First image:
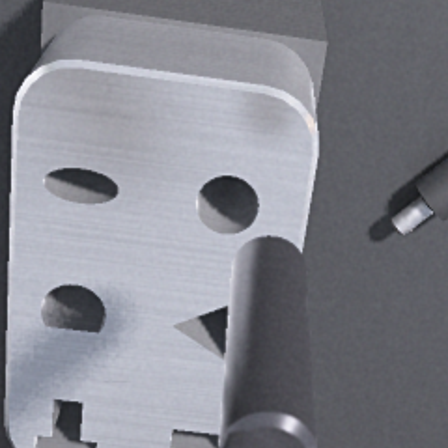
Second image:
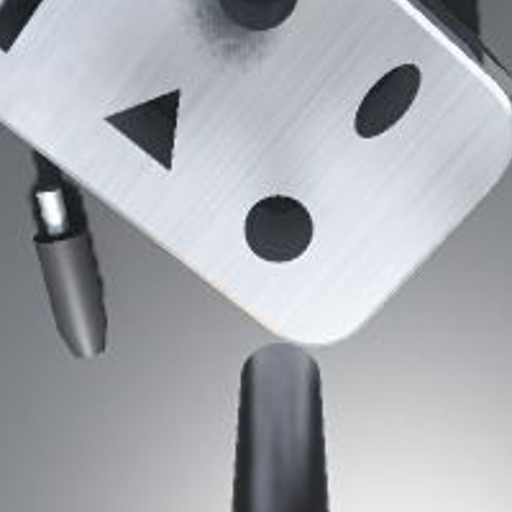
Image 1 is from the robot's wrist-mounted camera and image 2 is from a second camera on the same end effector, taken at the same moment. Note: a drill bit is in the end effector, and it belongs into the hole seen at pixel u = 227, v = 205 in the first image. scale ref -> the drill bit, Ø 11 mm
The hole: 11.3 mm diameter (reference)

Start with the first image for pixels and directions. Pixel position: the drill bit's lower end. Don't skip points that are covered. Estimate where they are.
(269, 266)

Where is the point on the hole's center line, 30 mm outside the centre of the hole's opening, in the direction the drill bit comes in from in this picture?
(220, 276)

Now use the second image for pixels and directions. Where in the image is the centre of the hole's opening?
(278, 229)

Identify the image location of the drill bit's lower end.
(280, 376)

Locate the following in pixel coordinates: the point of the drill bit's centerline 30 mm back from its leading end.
(280, 482)

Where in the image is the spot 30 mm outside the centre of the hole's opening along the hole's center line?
(278, 295)

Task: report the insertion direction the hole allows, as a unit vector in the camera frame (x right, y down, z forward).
[0.00, -0.49, 0.87]

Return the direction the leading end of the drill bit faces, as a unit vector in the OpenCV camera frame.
[0.00, -0.49, 0.87]

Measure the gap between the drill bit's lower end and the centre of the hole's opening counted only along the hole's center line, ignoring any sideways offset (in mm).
37.4 mm

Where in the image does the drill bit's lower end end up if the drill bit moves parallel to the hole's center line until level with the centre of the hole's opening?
(280, 283)

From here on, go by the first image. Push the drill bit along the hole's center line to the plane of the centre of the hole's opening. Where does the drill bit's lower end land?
(269, 178)

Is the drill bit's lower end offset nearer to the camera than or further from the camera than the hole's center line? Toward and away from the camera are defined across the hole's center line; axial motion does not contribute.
nearer

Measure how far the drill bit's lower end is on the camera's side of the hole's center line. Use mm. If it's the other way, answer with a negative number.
+5.5

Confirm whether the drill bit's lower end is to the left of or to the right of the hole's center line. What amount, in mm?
right, 7.2 mm

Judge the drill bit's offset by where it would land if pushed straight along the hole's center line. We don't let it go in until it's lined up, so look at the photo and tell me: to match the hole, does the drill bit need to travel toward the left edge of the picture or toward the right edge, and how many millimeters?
Toward the left edge, 7.2 mm

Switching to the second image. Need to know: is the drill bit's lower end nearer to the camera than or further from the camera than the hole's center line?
further

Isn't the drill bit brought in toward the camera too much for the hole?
No
